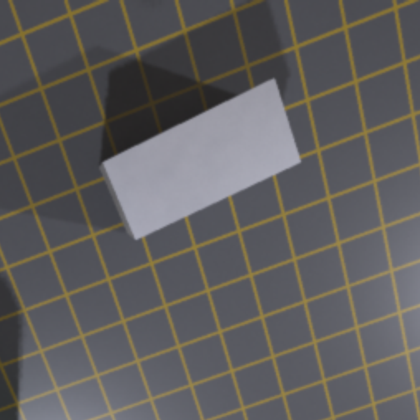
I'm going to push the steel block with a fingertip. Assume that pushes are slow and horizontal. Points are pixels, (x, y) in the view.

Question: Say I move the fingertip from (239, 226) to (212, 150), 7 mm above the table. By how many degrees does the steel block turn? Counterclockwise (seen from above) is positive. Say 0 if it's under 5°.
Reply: 41
